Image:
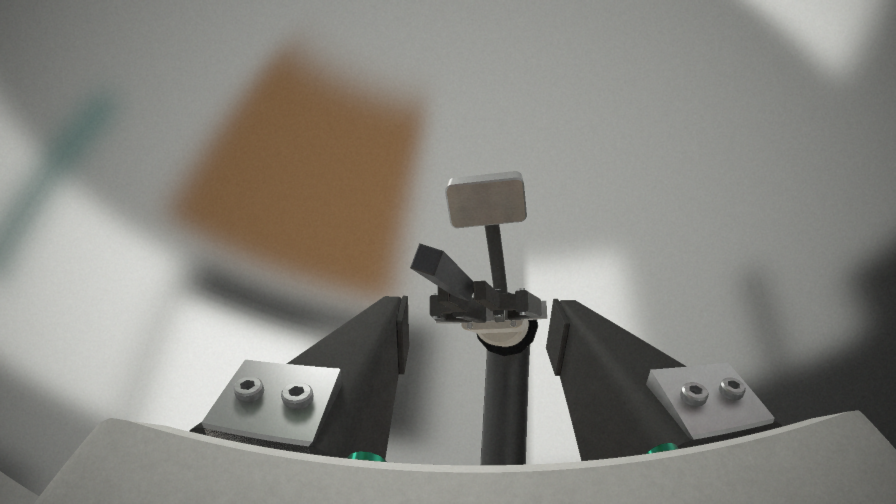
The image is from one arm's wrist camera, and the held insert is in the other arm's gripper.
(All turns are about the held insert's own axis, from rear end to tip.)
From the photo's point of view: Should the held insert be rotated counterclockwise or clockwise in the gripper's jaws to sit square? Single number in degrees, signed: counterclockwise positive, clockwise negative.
22

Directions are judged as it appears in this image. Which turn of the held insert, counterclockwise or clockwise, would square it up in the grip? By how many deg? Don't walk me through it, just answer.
counterclockwise, 22°

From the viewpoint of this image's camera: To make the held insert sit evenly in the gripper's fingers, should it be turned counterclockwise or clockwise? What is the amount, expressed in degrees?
counterclockwise, 22°

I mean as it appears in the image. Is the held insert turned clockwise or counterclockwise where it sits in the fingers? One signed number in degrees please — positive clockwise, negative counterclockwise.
22
